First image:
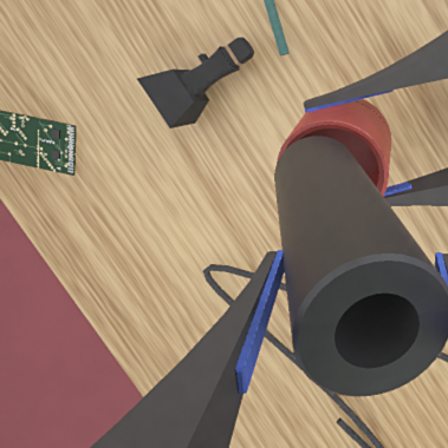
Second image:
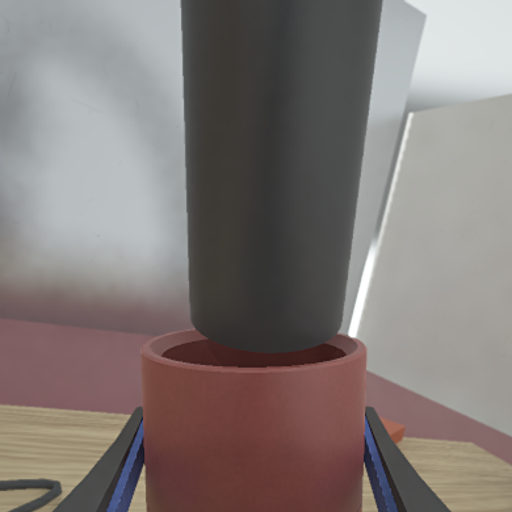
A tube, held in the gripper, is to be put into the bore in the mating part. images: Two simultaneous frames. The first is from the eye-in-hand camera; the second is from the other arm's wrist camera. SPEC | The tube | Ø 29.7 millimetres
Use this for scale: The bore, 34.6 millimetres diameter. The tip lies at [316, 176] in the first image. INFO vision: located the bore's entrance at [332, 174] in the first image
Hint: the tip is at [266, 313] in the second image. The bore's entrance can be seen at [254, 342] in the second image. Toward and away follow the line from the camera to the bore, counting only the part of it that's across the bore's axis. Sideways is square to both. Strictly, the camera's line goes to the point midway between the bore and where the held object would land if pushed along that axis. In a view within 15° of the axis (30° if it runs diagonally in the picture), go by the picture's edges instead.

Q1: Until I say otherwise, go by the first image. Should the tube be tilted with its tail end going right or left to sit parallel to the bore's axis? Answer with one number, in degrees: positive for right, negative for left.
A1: -14

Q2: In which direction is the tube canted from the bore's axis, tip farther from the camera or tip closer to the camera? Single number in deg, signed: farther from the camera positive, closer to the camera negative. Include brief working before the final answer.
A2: Tip at [316, 176]
50 mm back along its center line: [340, 237]
If it were straight, that would be at [280, 258]
The difference has a component of 34.5 px closer to the camera
At about 3.26 px/mm, that's 34.5 / 3.26 = 10.6 mm
Its tail end leans asin(10.6 / 50) = 12° that way, so its tip points farther from the camera
Answer: 12
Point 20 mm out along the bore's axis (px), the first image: [322, 199]
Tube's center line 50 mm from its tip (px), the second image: [280, 17]
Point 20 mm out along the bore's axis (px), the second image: [253, 235]
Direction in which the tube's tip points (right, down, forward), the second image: [-0.04, 0.89, 0.45]
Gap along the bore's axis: 4.9 mm
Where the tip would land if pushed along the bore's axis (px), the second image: [266, 338]
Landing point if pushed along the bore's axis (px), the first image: [319, 170]

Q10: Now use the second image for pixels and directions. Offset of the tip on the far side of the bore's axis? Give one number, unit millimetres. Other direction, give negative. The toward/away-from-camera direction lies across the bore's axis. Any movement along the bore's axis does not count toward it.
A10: 4.4

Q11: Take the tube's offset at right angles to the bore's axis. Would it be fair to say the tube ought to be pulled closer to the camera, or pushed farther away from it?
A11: pulled
